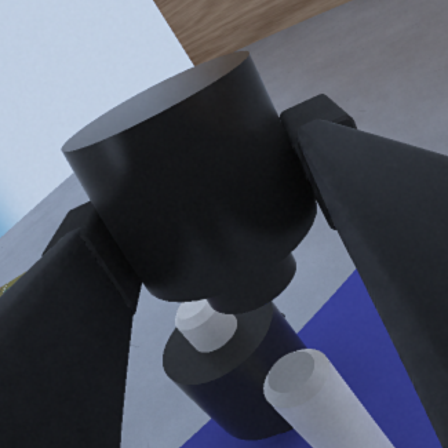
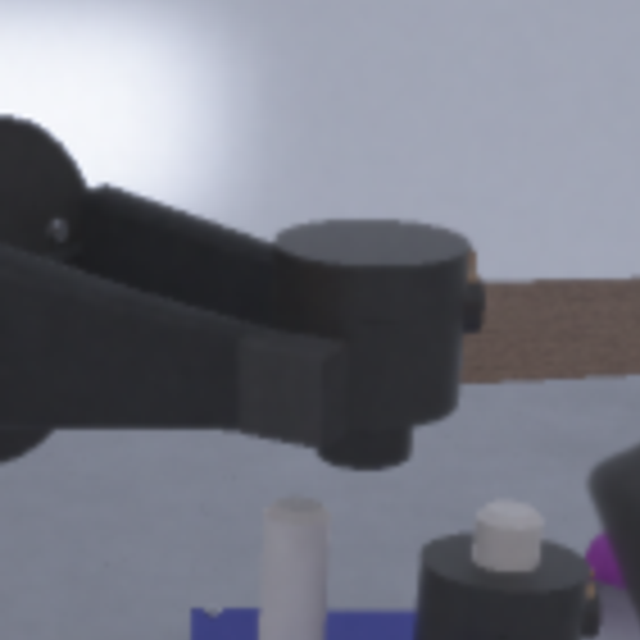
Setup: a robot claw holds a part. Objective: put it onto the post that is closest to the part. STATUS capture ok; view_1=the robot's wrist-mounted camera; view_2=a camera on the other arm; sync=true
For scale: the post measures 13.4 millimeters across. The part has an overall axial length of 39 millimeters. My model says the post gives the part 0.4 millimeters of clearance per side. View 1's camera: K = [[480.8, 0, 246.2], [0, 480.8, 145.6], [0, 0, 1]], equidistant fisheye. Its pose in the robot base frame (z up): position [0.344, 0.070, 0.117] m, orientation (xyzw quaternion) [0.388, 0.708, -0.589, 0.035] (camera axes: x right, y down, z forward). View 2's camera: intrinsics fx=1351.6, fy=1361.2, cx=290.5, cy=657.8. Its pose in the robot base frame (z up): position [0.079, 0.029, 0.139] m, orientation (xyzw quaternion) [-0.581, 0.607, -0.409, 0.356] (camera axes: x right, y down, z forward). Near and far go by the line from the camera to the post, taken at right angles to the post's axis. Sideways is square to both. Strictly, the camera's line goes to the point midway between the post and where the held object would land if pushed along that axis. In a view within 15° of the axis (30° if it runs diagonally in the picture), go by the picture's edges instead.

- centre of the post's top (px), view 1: x=290, y=371
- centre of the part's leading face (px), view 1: x=252, y=281
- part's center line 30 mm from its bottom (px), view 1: x=177, y=143
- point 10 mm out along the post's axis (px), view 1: x=263, y=338
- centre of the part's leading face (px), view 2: x=363, y=452
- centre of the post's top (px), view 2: x=298, y=504
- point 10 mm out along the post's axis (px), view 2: x=300, y=454
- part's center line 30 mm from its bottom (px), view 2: x=370, y=291
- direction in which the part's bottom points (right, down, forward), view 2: [-0.01, 0.86, 0.50]
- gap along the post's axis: 13 mm
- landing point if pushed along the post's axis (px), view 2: x=358, y=517
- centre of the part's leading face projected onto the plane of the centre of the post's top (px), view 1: x=283, y=324
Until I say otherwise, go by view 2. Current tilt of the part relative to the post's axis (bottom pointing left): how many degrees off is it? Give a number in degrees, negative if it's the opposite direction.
-2
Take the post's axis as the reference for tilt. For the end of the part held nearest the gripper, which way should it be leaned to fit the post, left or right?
right
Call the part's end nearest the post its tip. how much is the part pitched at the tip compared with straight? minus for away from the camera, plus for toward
-6°
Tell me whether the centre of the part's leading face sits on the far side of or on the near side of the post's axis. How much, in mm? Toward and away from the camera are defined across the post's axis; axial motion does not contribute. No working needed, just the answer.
near side, 6 mm
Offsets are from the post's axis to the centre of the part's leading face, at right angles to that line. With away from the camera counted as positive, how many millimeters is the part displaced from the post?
-6 mm
